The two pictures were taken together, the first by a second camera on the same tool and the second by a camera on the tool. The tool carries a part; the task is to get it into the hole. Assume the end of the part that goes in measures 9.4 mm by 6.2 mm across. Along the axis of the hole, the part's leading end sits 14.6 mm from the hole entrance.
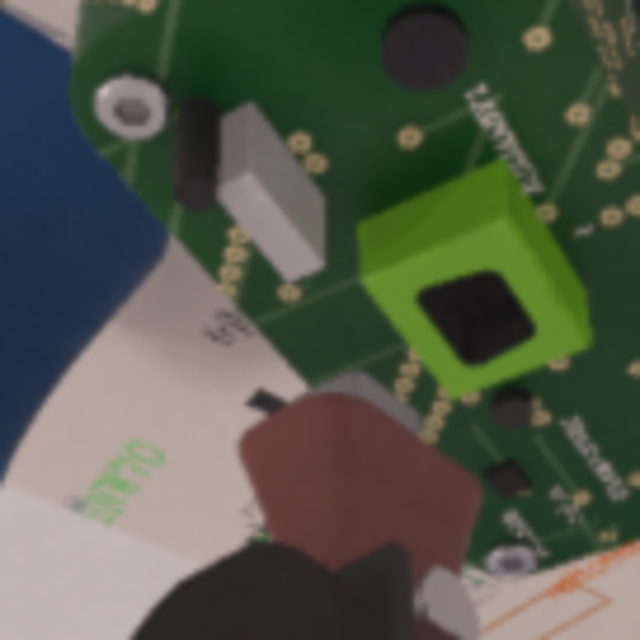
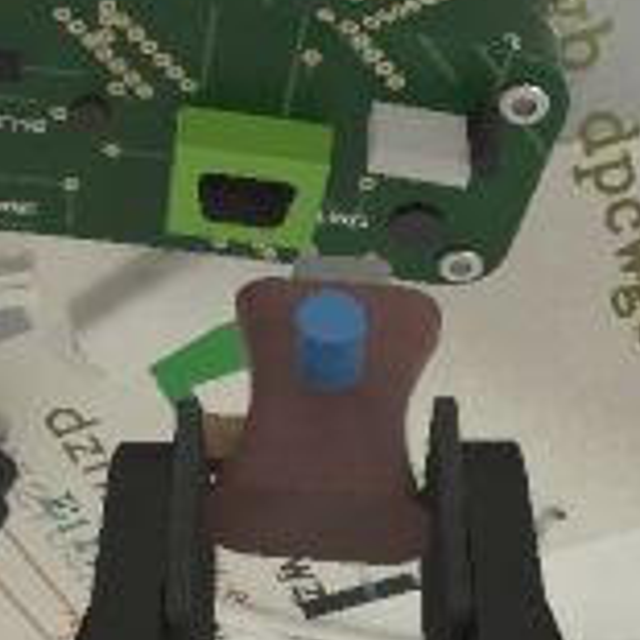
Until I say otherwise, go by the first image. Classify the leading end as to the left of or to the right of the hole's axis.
Left
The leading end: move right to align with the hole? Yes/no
Yes
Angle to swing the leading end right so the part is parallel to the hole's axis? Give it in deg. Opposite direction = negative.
2
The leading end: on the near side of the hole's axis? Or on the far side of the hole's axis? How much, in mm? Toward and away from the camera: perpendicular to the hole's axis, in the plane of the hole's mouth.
6.1 mm to the near side
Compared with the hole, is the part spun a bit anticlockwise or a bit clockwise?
anticlockwise
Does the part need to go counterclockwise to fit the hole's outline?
No
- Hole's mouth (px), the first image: (479, 317)
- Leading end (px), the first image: (359, 410)
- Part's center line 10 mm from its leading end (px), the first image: (366, 522)
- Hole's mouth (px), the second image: (244, 201)
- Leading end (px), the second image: (342, 277)
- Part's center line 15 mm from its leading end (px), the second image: (329, 399)
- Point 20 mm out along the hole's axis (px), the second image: (231, 345)
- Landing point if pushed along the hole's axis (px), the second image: (344, 175)
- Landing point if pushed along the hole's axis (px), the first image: (357, 268)
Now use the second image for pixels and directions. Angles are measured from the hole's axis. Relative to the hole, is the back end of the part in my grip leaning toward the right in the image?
No
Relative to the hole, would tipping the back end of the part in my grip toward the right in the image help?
Yes
